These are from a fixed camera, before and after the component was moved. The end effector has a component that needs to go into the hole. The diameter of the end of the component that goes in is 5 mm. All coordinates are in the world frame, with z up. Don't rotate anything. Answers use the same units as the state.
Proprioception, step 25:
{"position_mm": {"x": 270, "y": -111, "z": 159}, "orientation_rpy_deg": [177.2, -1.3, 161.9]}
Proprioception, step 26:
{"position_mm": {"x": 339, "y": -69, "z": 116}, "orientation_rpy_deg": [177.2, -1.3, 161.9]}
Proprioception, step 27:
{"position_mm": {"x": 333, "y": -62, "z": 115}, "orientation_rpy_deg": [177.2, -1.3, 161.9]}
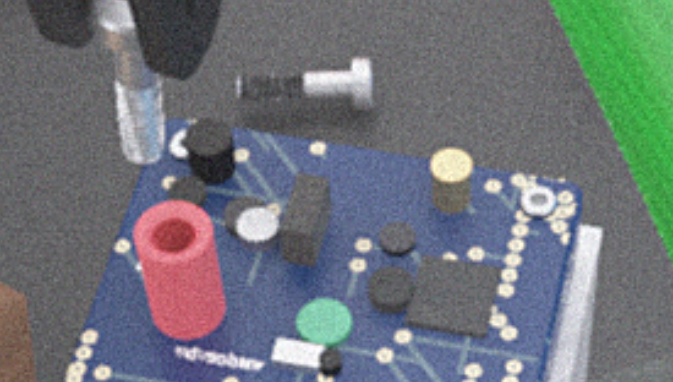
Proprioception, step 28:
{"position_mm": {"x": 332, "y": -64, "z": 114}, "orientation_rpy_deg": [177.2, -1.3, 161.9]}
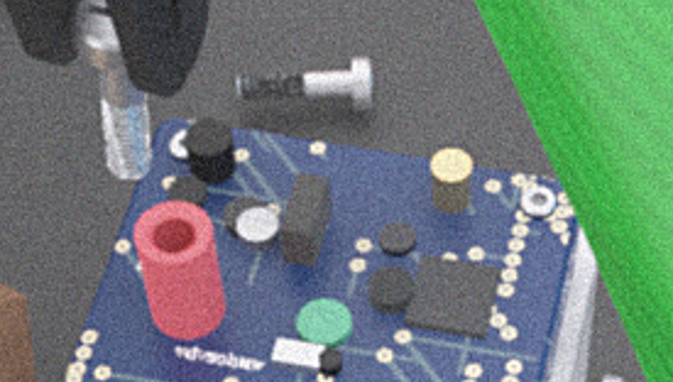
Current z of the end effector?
114 mm
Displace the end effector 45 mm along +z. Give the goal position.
{"x": 332, "y": -64, "z": 159}
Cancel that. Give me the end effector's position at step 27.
{"x": 333, "y": -62, "z": 115}
